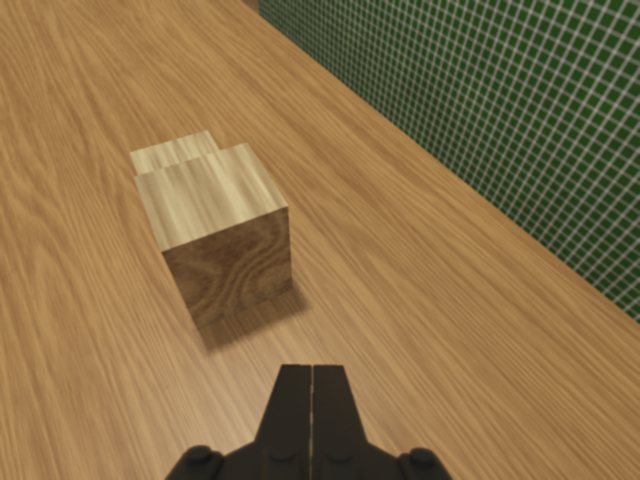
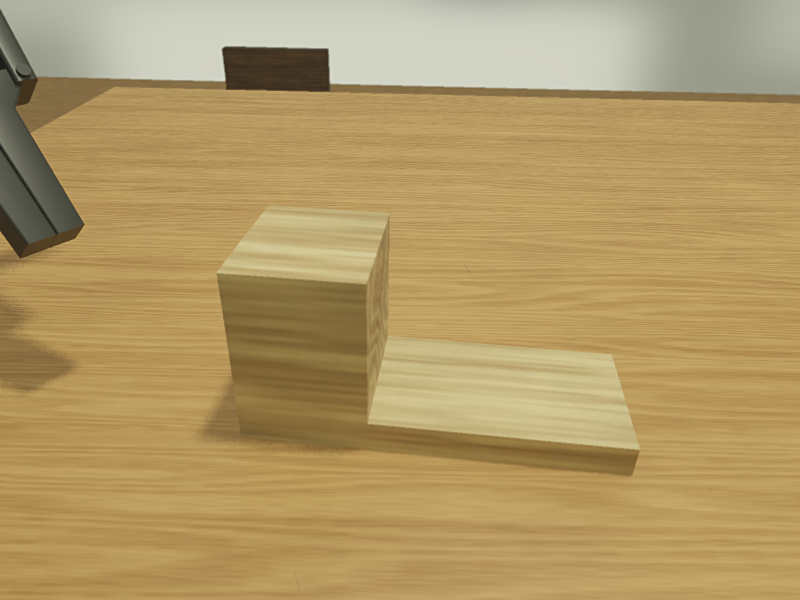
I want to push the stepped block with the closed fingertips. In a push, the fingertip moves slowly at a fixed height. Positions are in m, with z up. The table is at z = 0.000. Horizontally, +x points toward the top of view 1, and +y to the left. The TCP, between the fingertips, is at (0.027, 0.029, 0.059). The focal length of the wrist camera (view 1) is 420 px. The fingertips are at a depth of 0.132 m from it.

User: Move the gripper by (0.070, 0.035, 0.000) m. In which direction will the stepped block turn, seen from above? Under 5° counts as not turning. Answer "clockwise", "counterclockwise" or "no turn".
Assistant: no turn

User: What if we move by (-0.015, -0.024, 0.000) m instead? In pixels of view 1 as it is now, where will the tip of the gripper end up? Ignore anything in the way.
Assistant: (393, 435)

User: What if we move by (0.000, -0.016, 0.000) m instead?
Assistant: (363, 384)
